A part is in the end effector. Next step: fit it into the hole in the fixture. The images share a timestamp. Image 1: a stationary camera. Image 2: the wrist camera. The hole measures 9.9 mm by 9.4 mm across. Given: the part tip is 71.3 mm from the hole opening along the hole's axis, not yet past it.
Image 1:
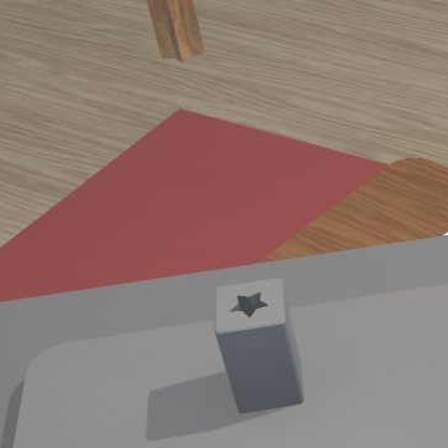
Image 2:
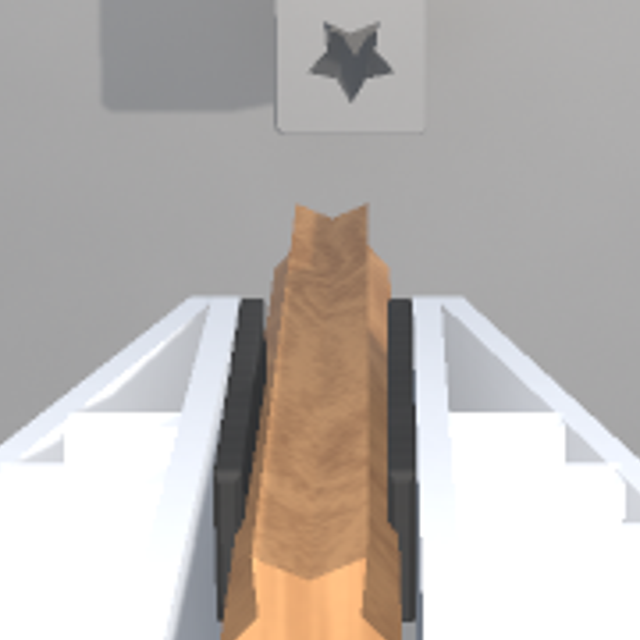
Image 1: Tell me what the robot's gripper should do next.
It's lined up and straight, so push it straight in.
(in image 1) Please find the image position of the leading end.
[183, 52]
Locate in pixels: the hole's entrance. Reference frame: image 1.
[249, 304]
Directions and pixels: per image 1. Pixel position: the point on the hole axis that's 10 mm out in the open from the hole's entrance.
[241, 274]
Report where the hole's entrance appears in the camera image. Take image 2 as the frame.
[351, 58]
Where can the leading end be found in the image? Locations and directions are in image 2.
[332, 250]
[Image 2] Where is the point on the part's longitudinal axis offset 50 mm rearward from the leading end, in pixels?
[315, 535]
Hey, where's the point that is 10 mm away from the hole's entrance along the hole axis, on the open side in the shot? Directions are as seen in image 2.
[349, 78]
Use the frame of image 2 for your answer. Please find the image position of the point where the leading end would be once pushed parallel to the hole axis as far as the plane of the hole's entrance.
[350, 57]
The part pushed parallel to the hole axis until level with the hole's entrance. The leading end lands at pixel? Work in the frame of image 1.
[248, 303]
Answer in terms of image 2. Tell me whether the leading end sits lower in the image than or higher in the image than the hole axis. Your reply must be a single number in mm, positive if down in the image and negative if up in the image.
-0.1
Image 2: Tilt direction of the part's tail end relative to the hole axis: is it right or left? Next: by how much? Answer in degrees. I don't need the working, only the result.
right, 0.6°
